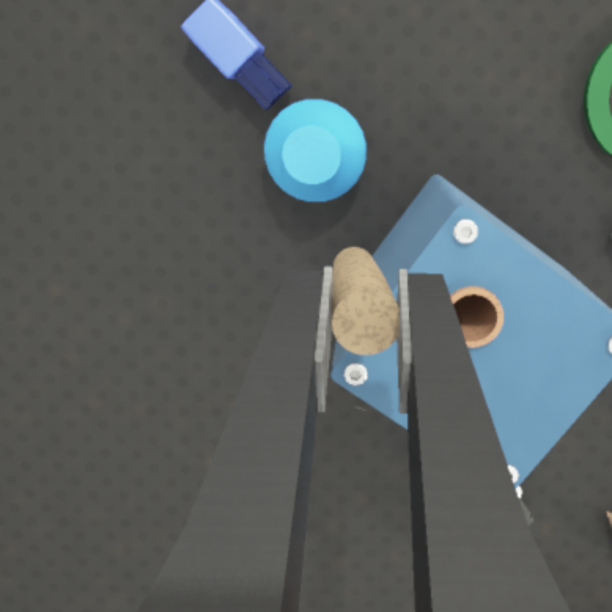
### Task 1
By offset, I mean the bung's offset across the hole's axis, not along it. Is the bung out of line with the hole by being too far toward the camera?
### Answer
Yes
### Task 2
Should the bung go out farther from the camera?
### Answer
Yes
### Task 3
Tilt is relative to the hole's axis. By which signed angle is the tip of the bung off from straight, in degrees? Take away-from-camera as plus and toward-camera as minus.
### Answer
-2°
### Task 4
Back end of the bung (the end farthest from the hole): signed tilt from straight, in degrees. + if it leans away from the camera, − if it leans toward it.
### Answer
2°
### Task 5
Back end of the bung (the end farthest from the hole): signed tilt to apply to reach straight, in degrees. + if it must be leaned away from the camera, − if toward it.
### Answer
-2°
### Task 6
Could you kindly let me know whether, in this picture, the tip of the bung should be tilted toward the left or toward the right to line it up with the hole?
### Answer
The tip should be tilted toward the right.
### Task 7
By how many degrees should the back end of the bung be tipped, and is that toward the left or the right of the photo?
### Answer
5°, toward the left.
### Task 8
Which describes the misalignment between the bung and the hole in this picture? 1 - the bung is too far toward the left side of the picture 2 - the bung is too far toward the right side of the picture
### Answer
1
